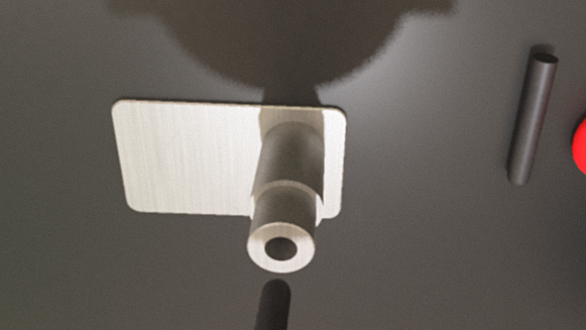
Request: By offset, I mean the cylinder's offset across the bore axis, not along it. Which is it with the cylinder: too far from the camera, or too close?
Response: Too far from the camera, 5 mm.
